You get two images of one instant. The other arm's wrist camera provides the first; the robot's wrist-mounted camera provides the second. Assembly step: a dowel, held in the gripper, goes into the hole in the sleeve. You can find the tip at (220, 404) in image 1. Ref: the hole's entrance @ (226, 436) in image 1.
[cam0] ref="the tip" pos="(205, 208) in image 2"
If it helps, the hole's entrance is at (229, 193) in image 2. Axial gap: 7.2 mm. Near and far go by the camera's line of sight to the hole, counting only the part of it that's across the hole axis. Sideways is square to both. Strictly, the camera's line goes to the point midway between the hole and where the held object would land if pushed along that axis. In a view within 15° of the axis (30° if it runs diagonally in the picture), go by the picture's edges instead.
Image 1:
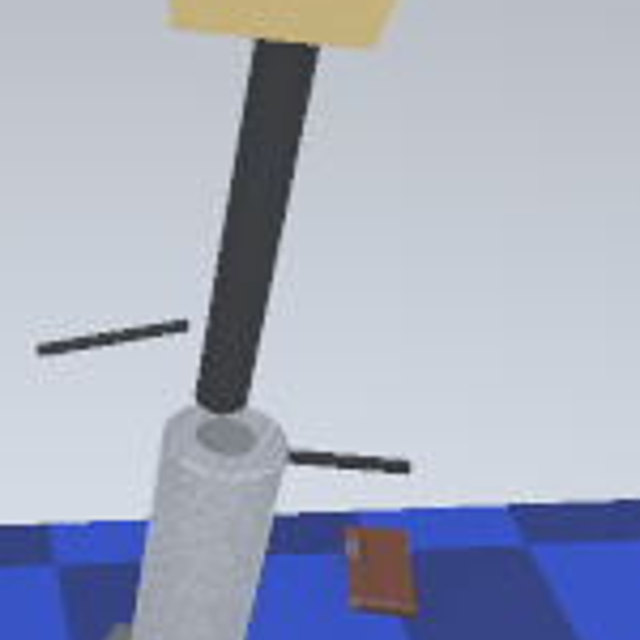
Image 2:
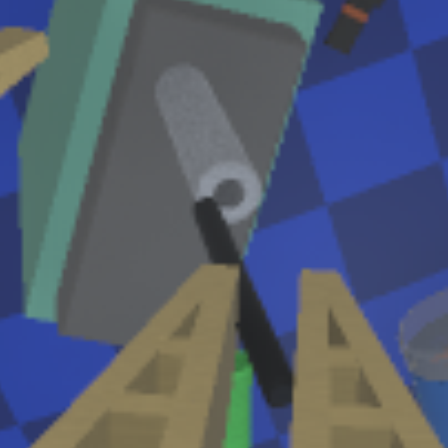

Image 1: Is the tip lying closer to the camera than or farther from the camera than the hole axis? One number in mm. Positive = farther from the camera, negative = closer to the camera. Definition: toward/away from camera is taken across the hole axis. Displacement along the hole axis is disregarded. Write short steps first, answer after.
Image 1: tip at (220, 404), hole at (226, 436)
Image 2: tip at (205, 208), hole at (229, 193)
Let g be the gap along the axis, d the offset away from image 1's camera, and s the offset to the right in image 1
s ≈ -1.0 mm
In image 1 it looks 2.5 mm out along the axis: 0.79 g + 0.61 d = 2.5
In image 2 it looks -4.3 mm across the axis (right is positive): 0.91 d - 0.41 s = -4.3
Solving: g = 7.2 mm, d = -5.2 mm
Final answer: -5.2
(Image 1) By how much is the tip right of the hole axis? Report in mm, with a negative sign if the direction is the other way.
-1.0
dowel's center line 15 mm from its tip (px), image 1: (250, 242)
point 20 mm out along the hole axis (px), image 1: (265, 235)
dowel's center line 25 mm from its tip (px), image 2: (235, 283)
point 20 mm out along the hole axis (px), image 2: (254, 248)
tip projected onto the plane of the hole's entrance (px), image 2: (197, 189)
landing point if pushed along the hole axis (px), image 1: (207, 471)
